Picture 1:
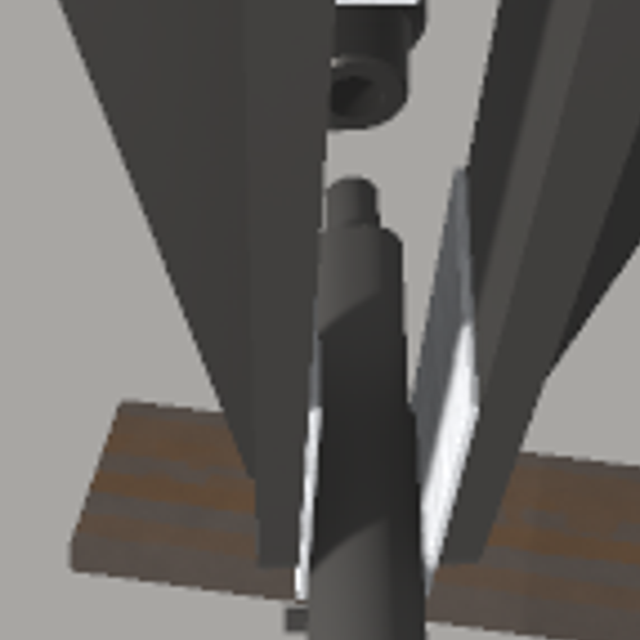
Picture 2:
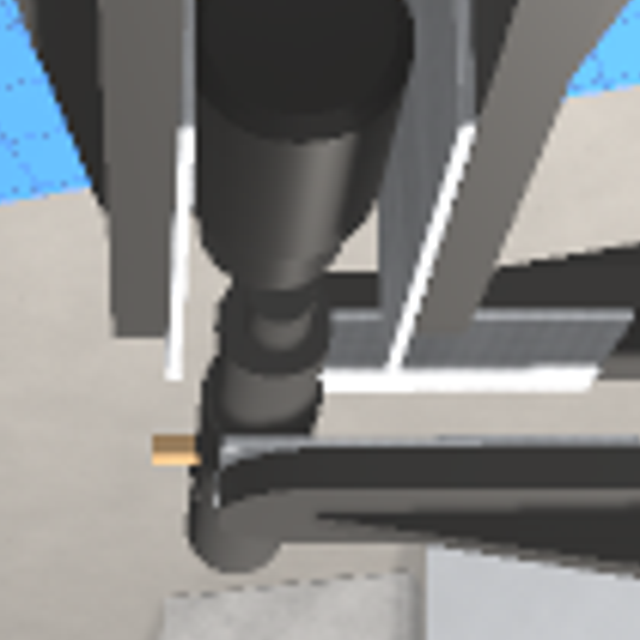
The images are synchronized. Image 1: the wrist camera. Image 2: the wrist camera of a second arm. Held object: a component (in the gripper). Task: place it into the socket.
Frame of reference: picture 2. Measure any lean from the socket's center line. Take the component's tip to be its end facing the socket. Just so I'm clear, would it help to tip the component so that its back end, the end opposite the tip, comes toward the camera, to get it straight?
Yes
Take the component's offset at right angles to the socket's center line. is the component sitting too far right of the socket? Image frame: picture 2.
yes
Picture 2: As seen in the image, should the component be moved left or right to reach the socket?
Left
